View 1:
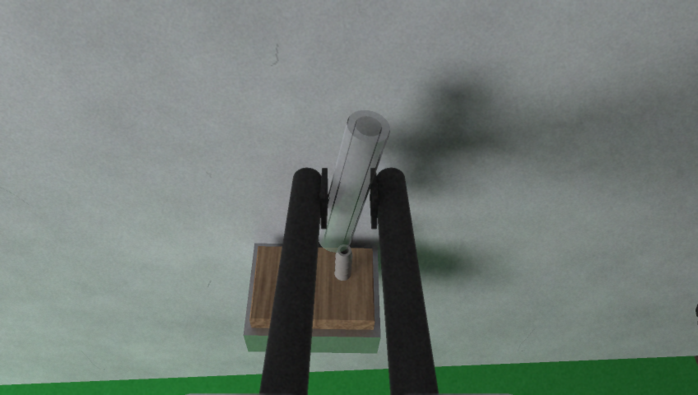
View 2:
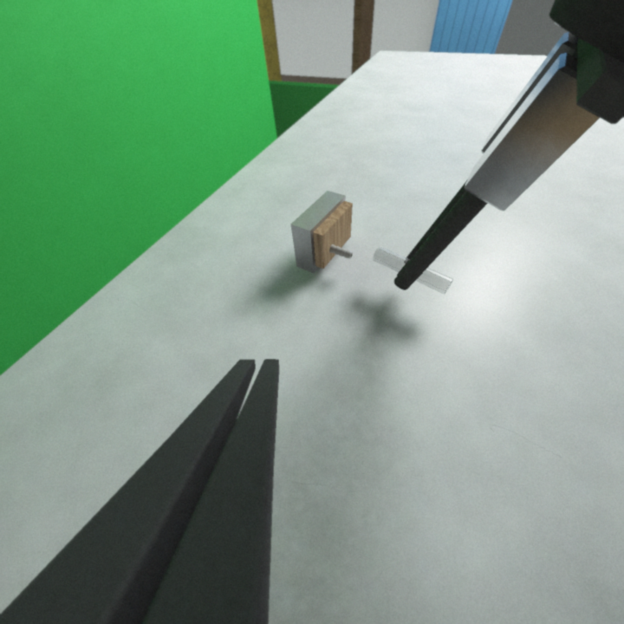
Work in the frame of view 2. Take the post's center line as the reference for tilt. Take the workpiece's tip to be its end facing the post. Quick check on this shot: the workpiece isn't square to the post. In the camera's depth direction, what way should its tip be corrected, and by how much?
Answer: Toward the camera, 6°
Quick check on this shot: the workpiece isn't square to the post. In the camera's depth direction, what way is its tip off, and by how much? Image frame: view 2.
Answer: Away from the camera, 6°
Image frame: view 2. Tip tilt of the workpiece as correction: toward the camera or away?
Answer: As correction, the tip should be tilted 6° toward the camera.
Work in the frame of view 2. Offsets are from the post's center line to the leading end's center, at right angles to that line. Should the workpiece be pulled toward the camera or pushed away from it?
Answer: pushed
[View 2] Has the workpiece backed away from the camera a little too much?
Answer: No
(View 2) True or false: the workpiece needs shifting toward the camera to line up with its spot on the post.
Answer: False
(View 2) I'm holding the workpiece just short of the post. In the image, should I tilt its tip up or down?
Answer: Down
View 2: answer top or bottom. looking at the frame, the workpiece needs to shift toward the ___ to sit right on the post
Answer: bottom
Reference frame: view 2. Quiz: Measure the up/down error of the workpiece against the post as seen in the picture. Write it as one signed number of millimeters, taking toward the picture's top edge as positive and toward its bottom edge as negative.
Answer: +7 mm
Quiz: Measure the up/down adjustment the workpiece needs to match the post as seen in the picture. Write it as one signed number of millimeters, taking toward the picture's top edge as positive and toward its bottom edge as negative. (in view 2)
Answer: -7 mm
